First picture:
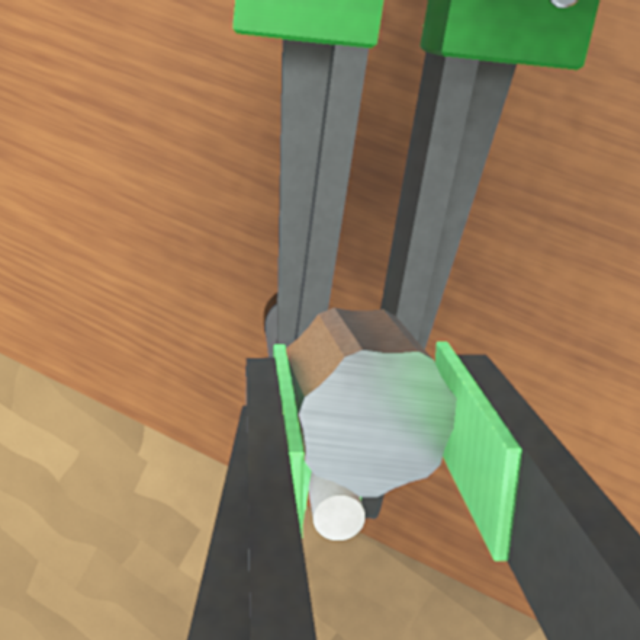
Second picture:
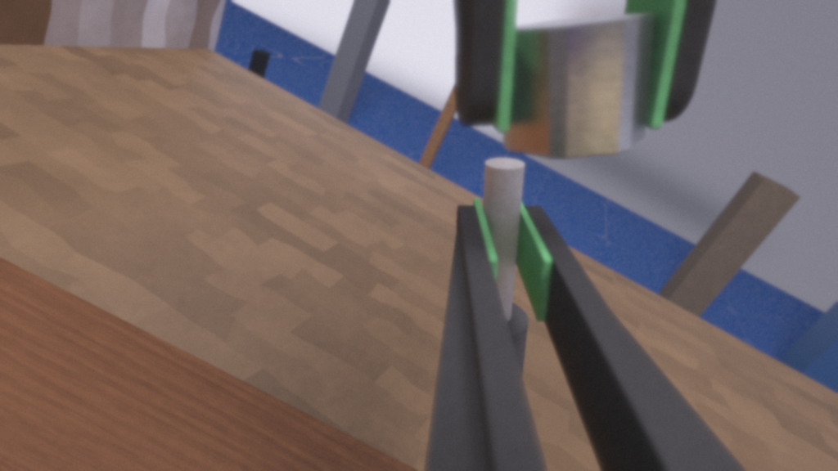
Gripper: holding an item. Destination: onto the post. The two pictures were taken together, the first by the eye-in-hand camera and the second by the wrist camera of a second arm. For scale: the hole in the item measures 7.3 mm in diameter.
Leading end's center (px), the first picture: (349, 373)
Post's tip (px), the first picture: (339, 518)
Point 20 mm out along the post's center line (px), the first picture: (358, 605)
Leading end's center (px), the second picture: (570, 140)
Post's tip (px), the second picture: (504, 163)
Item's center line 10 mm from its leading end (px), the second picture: (571, 55)
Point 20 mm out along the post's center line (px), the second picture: (513, 43)
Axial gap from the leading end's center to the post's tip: 0.010 m
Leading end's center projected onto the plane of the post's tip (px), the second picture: (560, 217)
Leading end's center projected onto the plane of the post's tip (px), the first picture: (339, 344)
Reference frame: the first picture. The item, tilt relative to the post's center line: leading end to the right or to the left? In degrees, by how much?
Left, 5°
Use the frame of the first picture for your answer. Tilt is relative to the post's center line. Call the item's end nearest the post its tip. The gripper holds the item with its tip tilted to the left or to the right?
The tip is tilted to the left.
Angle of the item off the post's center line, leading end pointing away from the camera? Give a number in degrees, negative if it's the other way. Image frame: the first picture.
-3
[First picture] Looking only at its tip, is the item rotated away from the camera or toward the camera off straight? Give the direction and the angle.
Toward the camera, 3°
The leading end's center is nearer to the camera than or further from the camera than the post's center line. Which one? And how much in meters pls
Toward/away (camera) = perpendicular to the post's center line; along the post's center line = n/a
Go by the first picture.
Nearer, 0.024 m
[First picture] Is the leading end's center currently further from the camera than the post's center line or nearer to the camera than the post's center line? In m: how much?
Nearer, 0.024 m
